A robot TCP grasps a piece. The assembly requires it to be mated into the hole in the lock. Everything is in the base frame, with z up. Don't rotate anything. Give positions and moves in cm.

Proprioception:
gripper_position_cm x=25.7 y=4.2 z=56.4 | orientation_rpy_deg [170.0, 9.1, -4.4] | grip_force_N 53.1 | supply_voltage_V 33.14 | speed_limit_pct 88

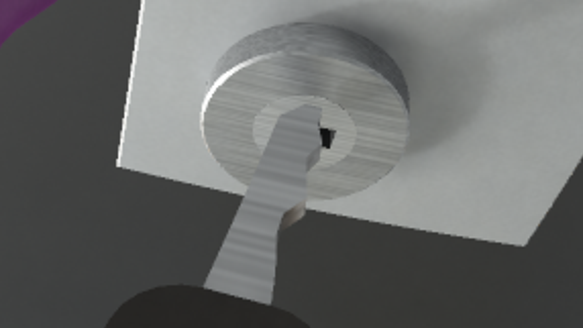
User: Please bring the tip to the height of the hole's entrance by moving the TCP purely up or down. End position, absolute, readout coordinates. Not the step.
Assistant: x=25.7 y=4.2 z=56.2
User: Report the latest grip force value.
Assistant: 53.1 N
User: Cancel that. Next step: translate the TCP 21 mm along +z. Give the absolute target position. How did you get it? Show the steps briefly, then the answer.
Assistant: Now at x=25.7 y=4.2 z=56.4
Move by x=0.0 y=0.0 z=2.1
x: 25.7 + 0.0 = 25.7
y: 4.2 + 0.0 = 4.2
z: 56.4 + 2.1 = 58.5
So: x=25.7 y=4.2 z=58.5
